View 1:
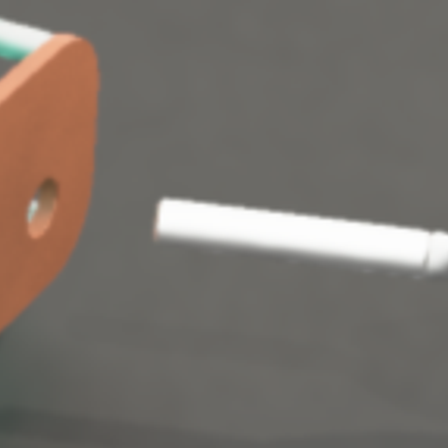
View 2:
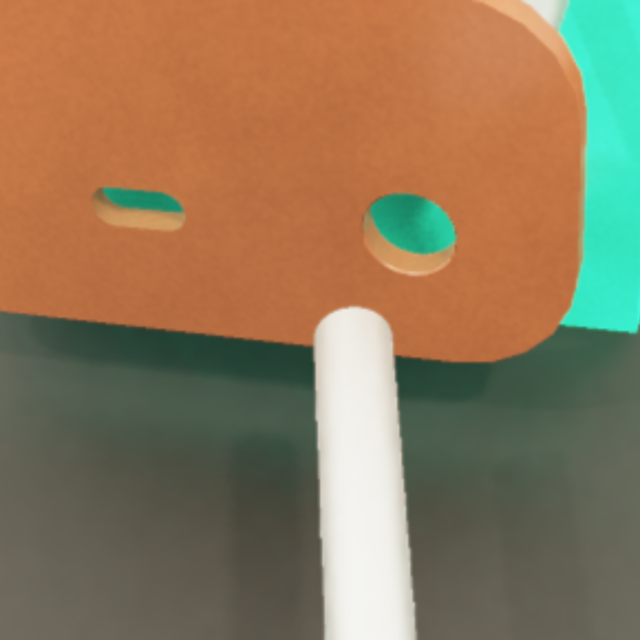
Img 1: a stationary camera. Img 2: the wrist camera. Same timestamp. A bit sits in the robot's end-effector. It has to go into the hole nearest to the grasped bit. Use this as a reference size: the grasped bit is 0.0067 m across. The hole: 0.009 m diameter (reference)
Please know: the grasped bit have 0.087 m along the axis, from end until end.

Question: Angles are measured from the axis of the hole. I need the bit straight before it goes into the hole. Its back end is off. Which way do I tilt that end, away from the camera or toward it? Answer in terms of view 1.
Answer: Toward the camera.
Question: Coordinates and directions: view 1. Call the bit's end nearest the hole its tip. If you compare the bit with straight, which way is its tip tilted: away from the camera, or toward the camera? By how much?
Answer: Toward the camera, 15 degrees
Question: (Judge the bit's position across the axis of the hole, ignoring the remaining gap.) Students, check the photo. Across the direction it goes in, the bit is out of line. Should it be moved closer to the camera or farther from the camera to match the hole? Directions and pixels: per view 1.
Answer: Farther
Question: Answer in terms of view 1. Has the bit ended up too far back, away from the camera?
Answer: No
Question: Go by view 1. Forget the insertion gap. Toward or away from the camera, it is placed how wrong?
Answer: Too much toward the camera
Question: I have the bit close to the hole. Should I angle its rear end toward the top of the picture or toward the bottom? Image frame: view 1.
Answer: Bottom
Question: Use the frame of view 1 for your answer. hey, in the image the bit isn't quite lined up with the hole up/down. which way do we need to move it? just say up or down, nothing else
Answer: down
